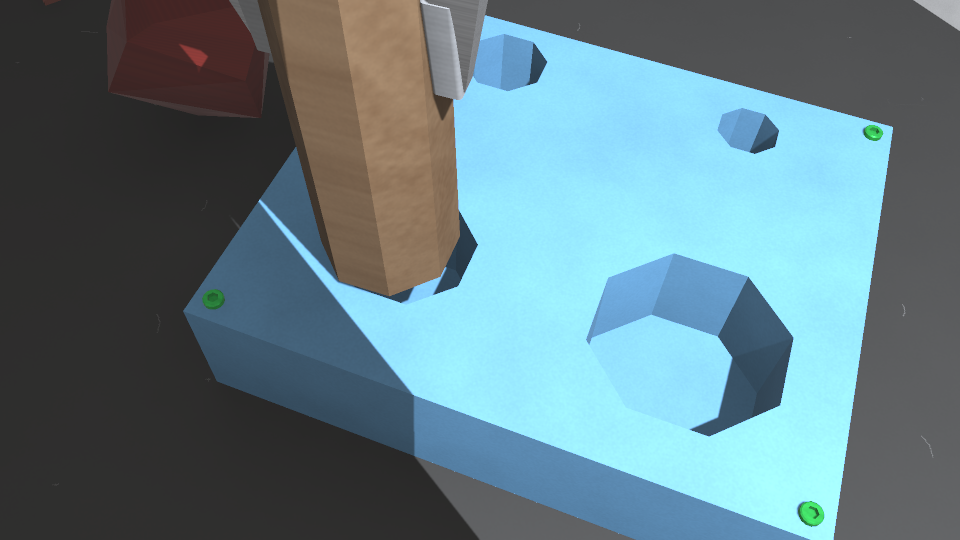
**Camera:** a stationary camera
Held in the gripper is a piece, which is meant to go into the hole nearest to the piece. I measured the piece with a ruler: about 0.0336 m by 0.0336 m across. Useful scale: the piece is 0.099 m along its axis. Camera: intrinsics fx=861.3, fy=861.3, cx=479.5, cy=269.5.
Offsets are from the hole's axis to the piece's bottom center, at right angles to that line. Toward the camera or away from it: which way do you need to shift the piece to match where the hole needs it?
Toward
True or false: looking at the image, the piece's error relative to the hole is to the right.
False
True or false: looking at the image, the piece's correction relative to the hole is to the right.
True
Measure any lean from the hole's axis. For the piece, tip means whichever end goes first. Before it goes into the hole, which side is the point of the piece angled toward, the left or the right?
It's angled toward the right.
